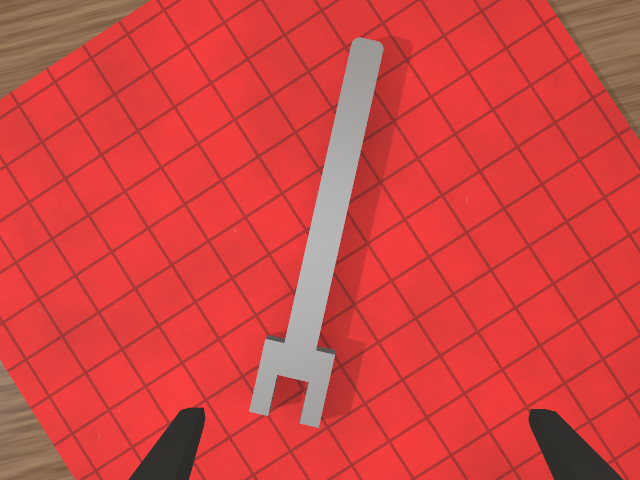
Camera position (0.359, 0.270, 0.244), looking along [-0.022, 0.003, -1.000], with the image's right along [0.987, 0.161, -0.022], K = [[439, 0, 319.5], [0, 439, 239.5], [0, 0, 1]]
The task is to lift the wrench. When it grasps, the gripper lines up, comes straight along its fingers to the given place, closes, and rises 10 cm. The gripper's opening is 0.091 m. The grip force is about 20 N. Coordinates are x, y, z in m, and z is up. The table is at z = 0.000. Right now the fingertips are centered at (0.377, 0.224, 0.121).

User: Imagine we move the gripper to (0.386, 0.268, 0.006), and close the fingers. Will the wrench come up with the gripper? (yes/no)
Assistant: yes

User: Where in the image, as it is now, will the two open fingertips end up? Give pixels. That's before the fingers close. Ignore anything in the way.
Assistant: (294, 254) and (462, 253)

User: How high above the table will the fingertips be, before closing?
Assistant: 0.006 m
